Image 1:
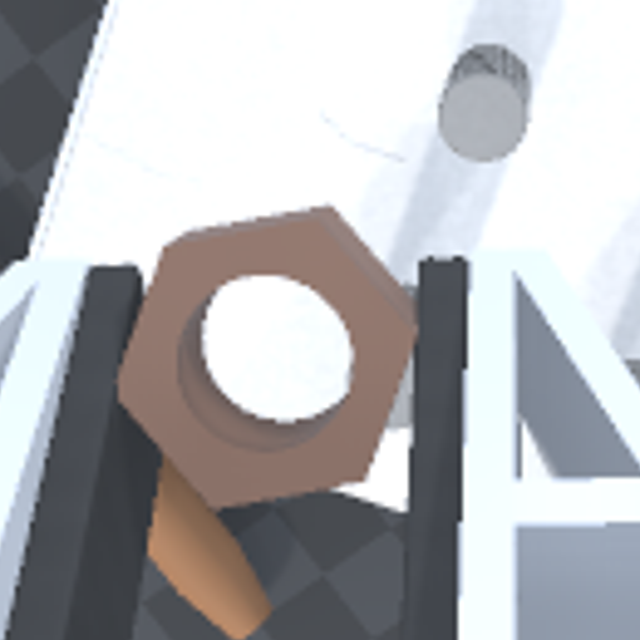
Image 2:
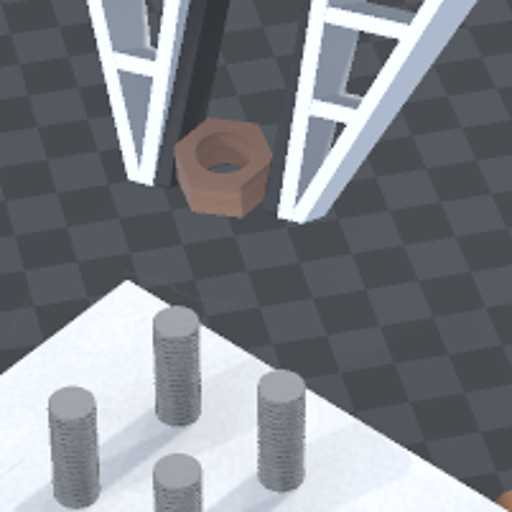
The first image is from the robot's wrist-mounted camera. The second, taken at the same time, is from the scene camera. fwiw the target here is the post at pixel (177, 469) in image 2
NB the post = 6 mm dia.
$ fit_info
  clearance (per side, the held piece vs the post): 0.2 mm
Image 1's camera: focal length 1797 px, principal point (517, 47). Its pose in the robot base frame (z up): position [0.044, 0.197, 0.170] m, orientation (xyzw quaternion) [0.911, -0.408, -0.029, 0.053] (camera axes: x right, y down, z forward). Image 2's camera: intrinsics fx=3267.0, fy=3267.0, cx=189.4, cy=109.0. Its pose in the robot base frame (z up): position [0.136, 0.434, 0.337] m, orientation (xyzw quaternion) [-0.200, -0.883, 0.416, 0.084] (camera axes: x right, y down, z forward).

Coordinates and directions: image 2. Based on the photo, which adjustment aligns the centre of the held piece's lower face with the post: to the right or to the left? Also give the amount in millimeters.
6.2 mm left
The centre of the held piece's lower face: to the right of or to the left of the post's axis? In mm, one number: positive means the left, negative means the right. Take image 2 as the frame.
-6.2
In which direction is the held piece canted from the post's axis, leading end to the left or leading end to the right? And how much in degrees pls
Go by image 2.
2 degrees right
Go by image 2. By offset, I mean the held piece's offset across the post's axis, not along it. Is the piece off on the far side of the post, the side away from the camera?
No
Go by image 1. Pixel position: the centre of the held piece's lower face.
(284, 338)
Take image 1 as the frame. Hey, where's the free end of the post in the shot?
(482, 118)
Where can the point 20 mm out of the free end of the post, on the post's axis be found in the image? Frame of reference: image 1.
(471, 178)
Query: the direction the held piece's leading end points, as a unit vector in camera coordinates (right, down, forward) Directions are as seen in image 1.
[0.01, -0.02, 1.00]
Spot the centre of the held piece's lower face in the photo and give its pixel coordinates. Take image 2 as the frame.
(226, 184)
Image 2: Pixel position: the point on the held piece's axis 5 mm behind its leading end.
(224, 152)
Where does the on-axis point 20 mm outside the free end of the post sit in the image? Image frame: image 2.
(173, 347)
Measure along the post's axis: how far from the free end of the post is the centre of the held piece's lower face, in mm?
45.9 mm
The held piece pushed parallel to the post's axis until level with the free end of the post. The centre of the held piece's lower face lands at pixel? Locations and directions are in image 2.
(230, 477)
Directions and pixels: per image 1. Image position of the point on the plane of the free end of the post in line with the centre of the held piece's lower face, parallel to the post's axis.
(384, 136)
